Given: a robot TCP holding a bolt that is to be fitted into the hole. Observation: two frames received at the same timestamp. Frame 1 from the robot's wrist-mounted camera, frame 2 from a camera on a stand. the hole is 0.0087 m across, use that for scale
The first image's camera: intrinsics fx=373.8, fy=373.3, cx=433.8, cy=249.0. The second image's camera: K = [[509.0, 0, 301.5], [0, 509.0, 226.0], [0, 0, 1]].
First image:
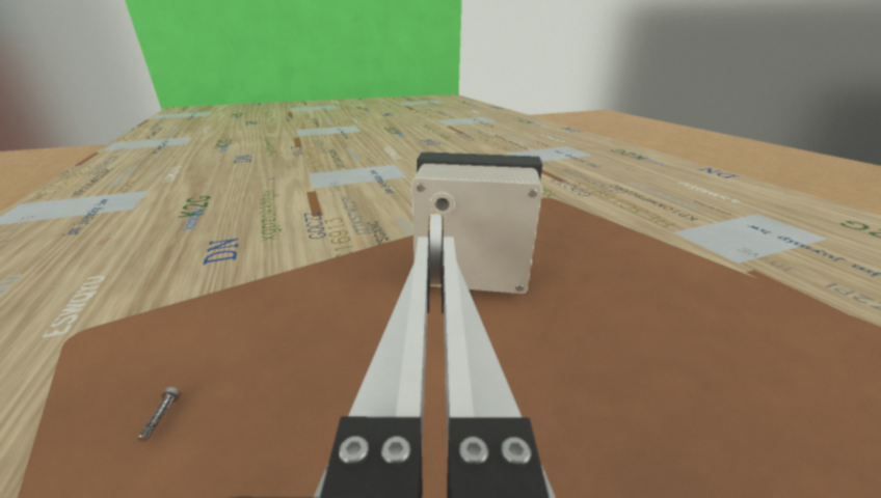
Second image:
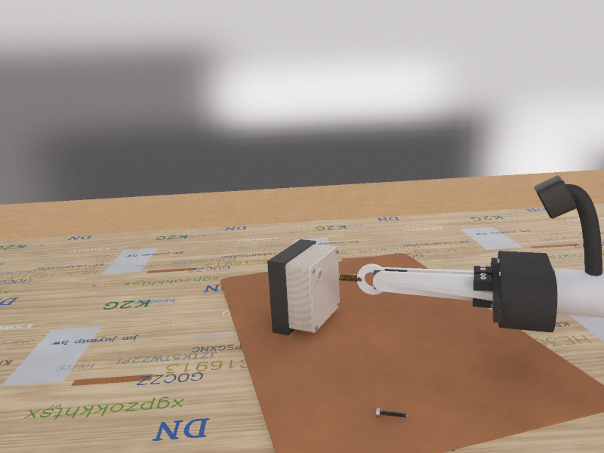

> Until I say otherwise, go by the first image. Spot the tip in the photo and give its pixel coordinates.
x=435, y=218
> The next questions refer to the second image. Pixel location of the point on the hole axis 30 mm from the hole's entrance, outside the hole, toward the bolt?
x=346, y=278
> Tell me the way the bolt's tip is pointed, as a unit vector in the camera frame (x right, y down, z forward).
[-0.95, -0.04, 0.32]
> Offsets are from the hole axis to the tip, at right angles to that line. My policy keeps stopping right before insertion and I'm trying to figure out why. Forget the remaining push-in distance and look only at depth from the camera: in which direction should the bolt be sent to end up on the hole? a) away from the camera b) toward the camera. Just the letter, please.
a
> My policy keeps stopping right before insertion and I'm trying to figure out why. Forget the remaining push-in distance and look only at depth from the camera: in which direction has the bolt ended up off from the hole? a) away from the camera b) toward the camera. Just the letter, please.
b
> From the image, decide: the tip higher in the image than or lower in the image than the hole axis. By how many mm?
higher, 1 mm
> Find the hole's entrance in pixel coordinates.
x=320, y=275
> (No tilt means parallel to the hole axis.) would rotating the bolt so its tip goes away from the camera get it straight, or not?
yes
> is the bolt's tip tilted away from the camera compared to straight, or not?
no
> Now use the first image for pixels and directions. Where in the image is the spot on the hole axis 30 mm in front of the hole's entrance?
x=435, y=226
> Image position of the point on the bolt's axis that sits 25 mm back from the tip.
x=435, y=239
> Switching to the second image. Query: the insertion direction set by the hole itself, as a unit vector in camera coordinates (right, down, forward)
[-0.90, -0.08, 0.44]
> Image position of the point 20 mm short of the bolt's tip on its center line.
x=358, y=278
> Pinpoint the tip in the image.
x=339, y=276
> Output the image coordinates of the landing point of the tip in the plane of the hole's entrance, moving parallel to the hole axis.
x=319, y=274
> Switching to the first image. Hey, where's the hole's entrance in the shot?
x=442, y=205
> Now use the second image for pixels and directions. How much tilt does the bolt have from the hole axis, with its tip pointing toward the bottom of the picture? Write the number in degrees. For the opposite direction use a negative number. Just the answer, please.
3
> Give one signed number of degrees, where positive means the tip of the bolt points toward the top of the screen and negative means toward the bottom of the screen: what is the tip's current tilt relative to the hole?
-3
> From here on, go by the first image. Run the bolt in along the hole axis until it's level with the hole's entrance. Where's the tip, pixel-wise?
x=441, y=202
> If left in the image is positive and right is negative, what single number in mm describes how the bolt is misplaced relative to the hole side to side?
+1 mm
